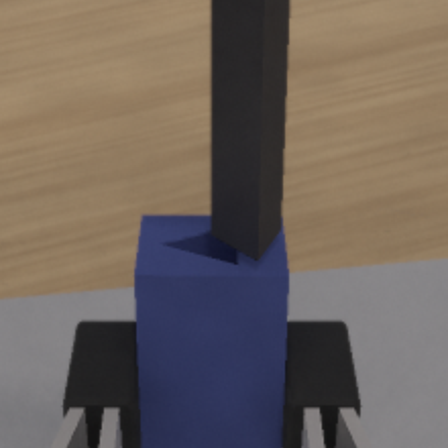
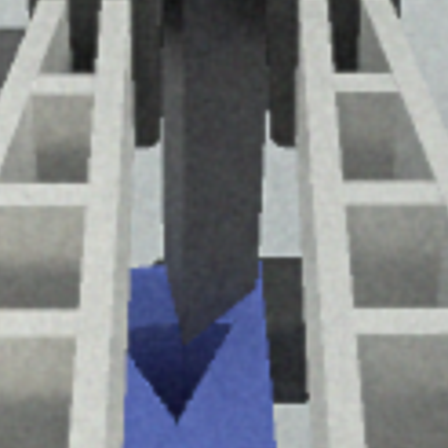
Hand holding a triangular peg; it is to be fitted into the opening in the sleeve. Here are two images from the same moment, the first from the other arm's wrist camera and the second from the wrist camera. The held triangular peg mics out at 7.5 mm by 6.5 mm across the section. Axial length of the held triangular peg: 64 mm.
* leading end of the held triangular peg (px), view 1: (250, 245)
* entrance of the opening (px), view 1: (211, 243)
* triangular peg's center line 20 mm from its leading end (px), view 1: (254, 52)
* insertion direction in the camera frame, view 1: [0.00, 0.83, 0.56]
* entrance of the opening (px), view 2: (173, 356)
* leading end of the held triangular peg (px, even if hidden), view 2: (201, 301)
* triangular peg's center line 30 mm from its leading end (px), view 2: (205, 52)
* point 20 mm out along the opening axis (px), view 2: (170, 203)
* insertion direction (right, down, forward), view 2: [-0.01, 0.68, 0.74]
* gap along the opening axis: 0.9 mm
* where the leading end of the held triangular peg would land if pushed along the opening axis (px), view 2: (201, 308)
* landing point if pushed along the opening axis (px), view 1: (249, 253)
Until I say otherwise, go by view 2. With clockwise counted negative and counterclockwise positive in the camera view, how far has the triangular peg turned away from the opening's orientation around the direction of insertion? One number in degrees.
-21.1°
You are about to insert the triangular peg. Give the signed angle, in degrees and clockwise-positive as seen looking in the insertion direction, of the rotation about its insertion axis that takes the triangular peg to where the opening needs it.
-21.1°
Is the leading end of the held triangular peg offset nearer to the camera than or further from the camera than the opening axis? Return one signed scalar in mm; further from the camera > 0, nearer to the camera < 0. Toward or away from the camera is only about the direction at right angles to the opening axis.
+4.1
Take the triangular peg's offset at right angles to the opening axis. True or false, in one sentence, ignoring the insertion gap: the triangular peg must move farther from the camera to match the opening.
False, it must not move farther from the camera.
